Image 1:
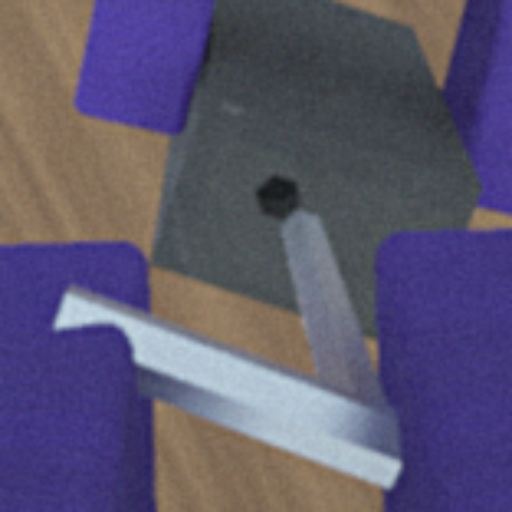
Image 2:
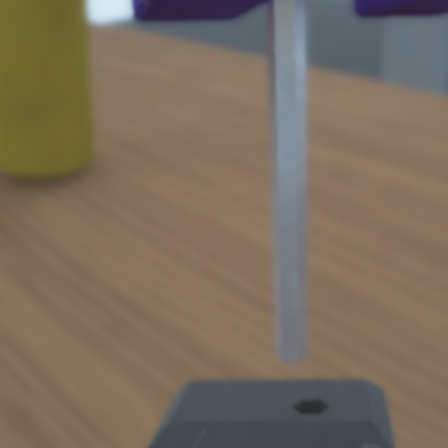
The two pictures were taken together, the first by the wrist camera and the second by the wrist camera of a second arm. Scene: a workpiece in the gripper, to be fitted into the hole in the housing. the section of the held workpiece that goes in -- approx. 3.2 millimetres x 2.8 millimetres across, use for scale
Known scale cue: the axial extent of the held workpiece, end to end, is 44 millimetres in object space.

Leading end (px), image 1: (302, 231)
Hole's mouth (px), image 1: (278, 197)
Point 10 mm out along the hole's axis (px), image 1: (281, 253)
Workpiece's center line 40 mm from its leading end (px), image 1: (358, 419)
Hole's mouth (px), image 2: (310, 406)
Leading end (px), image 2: (291, 355)
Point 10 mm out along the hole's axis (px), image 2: (307, 308)
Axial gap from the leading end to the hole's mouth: 5.3 mm
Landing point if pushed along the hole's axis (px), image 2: (293, 407)
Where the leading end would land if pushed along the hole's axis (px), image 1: (299, 203)
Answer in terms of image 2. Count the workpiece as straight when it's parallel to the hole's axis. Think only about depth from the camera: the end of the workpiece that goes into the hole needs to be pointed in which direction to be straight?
Toward the camera
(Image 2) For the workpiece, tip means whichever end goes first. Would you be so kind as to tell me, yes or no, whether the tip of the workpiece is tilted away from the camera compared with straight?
Yes
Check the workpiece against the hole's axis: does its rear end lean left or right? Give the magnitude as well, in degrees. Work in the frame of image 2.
Right, 1°
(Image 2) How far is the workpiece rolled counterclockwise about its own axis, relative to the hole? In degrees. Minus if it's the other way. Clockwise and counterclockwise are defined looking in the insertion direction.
-1
